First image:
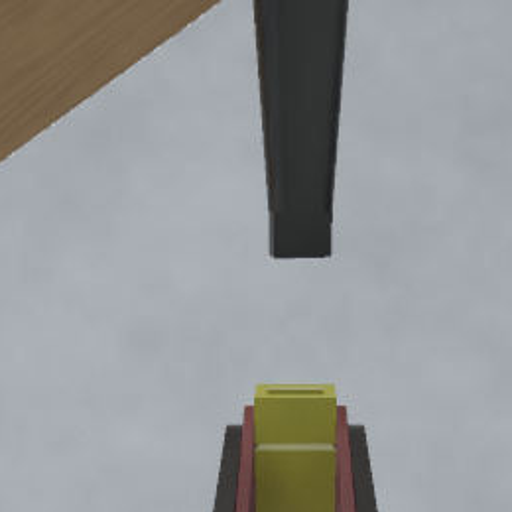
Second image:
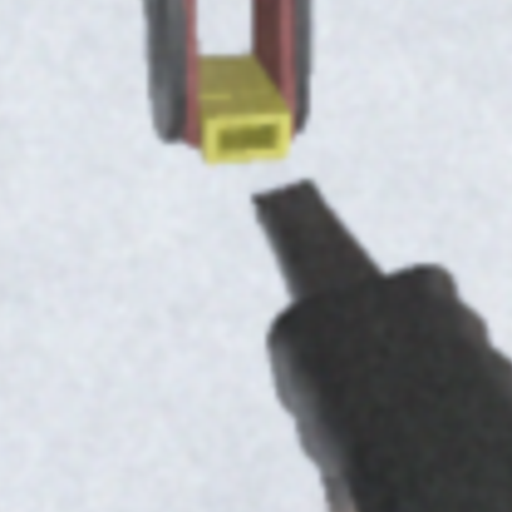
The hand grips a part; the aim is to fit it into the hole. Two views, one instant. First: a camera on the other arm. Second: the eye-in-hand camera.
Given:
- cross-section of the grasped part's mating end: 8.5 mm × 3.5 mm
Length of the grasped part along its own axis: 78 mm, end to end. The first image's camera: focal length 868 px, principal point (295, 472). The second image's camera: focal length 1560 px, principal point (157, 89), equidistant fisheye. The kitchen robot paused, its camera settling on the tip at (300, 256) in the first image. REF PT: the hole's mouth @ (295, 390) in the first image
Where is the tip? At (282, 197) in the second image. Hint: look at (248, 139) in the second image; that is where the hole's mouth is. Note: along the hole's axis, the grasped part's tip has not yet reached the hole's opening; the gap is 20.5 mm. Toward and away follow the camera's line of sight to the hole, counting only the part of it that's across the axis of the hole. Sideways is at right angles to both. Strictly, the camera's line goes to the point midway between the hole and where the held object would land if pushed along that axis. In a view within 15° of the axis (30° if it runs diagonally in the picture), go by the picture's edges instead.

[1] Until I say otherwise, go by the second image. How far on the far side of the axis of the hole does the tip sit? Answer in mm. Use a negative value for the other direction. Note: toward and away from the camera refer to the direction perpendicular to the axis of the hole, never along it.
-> -1.4
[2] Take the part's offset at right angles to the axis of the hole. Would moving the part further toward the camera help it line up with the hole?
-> No
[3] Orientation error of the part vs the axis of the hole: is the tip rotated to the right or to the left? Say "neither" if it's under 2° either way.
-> neither
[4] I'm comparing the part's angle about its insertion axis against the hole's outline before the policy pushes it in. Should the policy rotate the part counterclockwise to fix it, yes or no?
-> No.
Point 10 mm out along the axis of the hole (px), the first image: (295, 326)
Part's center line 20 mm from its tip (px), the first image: (300, 106)
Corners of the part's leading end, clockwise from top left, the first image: (270, 255), (324, 254), (330, 257), (275, 259)
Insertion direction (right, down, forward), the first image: [0.00, 0.93, 0.37]
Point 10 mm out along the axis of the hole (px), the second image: (266, 170)
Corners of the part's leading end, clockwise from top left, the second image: (251, 194), (309, 177), (313, 199), (255, 216)
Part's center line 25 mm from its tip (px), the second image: (338, 293)
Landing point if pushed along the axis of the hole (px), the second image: (244, 132)
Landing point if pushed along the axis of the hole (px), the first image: (299, 393)
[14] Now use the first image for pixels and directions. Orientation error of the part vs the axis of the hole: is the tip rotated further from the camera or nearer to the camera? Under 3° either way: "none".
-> none
